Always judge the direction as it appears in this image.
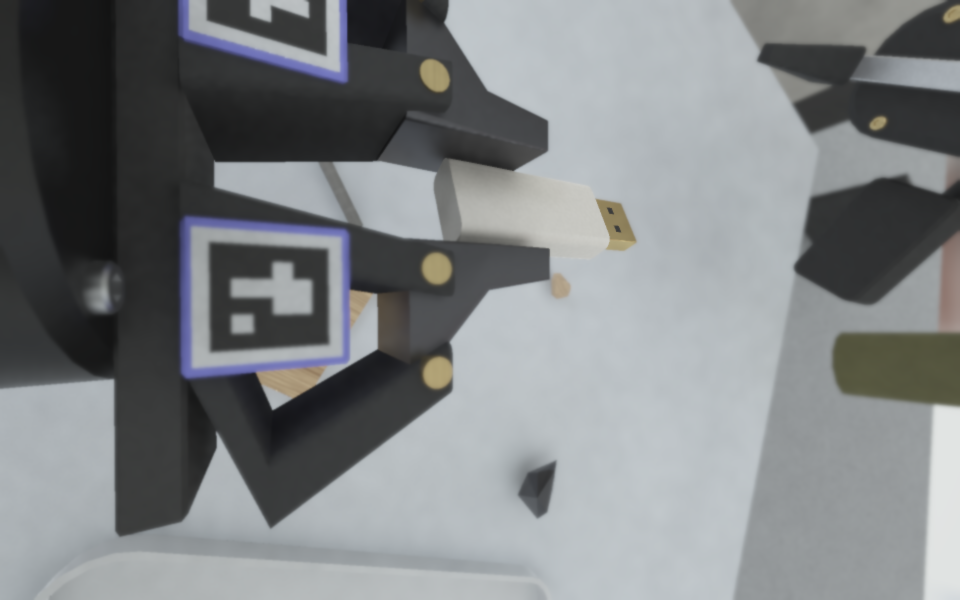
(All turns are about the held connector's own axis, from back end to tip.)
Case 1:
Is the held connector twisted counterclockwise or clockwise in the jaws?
Counterclockwise
